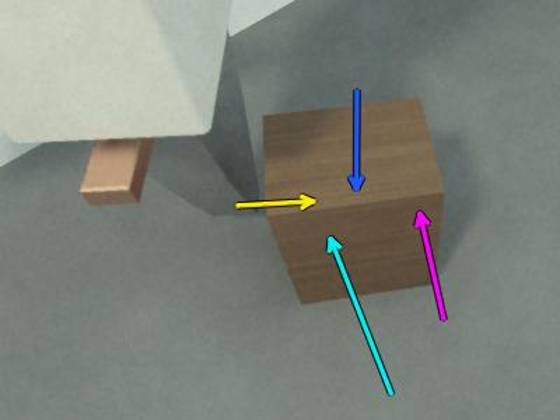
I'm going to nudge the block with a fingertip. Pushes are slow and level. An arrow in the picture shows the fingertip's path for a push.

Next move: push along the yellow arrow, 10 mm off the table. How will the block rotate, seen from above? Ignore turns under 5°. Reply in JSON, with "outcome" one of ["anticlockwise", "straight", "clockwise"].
{"outcome": "clockwise"}
